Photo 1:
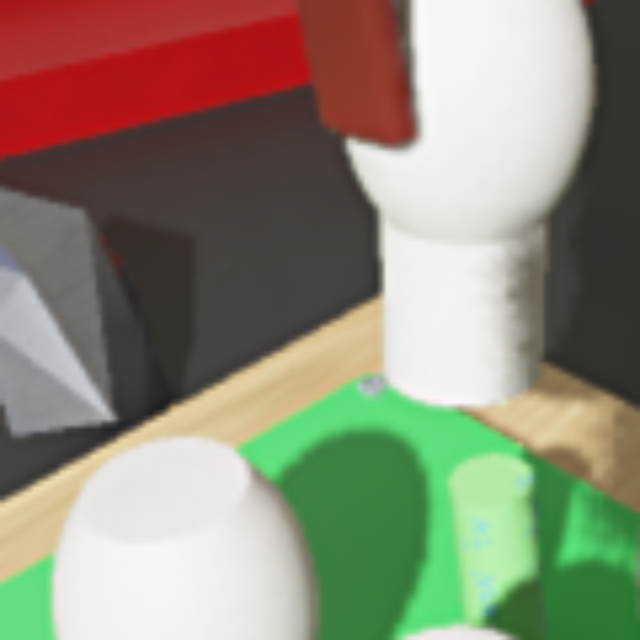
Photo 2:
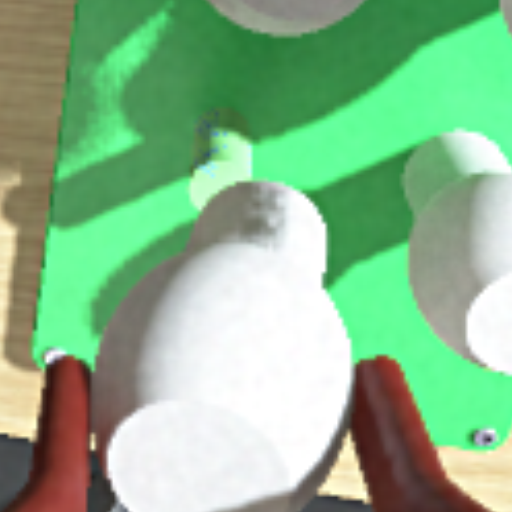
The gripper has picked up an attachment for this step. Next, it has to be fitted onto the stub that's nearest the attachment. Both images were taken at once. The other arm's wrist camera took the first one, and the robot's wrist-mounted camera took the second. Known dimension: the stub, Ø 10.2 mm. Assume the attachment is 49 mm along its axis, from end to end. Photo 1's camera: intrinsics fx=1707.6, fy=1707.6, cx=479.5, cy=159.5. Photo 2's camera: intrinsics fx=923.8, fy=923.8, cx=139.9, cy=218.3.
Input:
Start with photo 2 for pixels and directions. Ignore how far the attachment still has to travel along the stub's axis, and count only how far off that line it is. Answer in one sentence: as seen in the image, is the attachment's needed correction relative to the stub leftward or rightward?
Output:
Its needed correction is leftward.
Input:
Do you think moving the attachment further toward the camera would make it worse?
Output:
Yes
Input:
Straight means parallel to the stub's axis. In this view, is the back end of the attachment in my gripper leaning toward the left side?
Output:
Yes
